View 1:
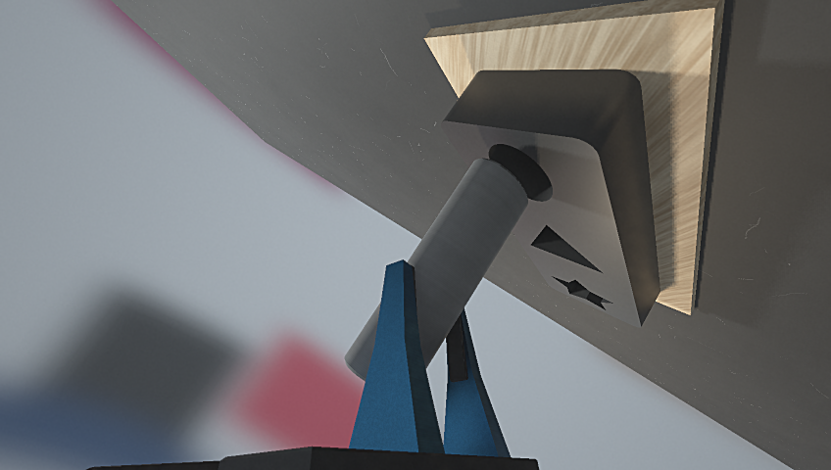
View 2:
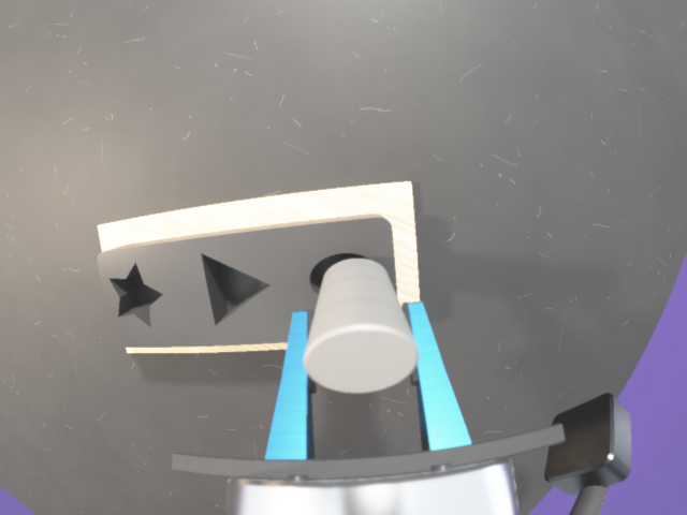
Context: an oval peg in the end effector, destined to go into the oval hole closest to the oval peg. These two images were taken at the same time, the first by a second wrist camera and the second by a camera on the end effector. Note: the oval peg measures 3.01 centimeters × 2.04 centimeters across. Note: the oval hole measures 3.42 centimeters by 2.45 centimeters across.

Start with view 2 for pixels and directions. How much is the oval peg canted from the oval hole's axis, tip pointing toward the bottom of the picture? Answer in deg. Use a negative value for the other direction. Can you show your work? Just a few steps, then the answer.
Tip at (355, 279)
50 mm back along its center line: (358, 320)
If it were straight, that would be at (358, 319)
The difference has a component of 1.8 px toward the bottom of the picture
At about 2.83 px/mm, that's 1.8 / 2.83 = 0.6 mm
Its rear end leans asin(0.6 / 50) = 1° that way, so its tip points toward the top of the picture
=> -1
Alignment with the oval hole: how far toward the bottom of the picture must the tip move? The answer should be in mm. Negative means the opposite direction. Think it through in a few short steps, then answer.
Tip at (355, 279), oval hole at (344, 278)
Gap along the axis ≈ 8.1 mm
Pushed straight in, it lands at (355, 275)
Its miss has a component of 2.9 px toward the top of the picture
Scale that way ≈ 2.0 px/mm
Offset = 2.9 / 2.0 = 1.4 mm
=> 1.4
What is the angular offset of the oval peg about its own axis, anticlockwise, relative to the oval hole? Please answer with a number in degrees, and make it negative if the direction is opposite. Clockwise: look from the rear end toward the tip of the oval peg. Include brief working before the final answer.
Across its tip, its midline runs from (325, 281) to (385, 277)
Matched to the oval hole, that would run from (325, 282) to (385, 276)
So it's rolled about 1° clockwise
=> -1
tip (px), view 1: (501, 183)
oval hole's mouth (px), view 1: (520, 174)
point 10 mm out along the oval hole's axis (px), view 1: (506, 196)
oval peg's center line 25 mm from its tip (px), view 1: (464, 241)
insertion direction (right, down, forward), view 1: [0.56, -0.82, 0.14]
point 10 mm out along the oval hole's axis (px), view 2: (344, 283)
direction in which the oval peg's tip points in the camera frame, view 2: [0.01, -0.21, 0.98]
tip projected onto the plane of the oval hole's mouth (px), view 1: (513, 165)
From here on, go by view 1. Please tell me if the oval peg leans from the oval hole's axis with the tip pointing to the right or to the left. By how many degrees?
1° left
